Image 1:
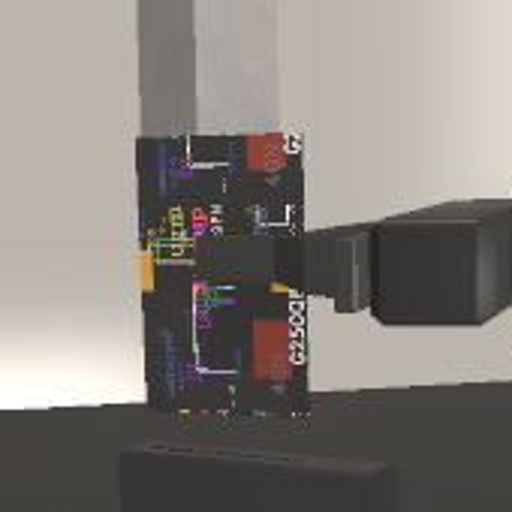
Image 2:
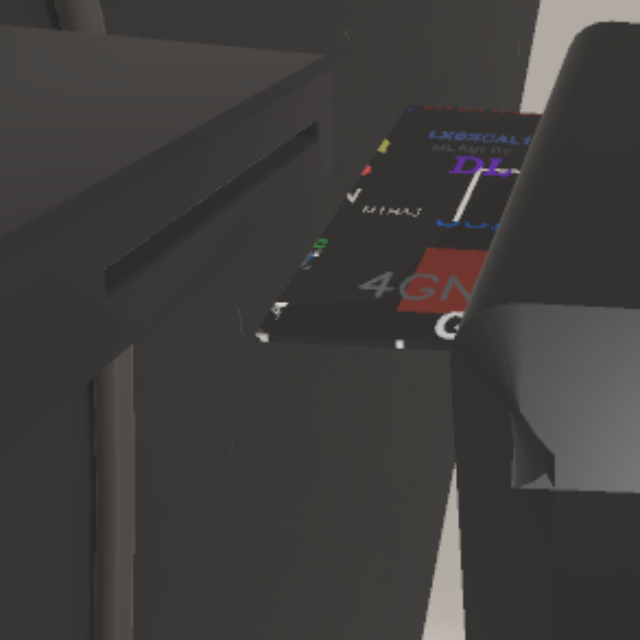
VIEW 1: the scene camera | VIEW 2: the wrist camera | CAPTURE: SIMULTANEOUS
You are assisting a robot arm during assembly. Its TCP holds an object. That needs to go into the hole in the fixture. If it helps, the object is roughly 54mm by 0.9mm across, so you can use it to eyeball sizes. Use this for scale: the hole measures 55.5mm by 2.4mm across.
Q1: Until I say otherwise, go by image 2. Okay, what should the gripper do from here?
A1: Turn the object 10° clockwise, as seen from its back end. Then guide it straight in.

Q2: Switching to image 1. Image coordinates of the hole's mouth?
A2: (226, 453)

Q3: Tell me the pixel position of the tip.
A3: (226, 414)

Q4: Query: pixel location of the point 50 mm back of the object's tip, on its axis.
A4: (221, 253)

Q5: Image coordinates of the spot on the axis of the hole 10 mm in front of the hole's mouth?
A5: (226, 422)

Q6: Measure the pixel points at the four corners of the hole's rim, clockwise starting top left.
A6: (151, 447), (155, 446), (307, 460), (303, 461)

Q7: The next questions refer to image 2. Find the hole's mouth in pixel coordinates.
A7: (234, 190)

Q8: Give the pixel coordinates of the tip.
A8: (344, 201)

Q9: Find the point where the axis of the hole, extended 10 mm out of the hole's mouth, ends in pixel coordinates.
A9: (322, 198)

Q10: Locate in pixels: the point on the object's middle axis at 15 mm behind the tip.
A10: (474, 209)

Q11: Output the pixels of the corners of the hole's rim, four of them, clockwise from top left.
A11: (106, 271), (318, 121), (318, 137), (108, 295)

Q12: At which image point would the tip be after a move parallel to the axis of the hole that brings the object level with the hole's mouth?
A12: (233, 192)

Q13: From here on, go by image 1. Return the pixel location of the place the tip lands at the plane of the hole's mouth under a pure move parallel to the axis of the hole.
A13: (227, 453)

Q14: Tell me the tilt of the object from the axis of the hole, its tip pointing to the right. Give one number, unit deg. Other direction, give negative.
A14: 1
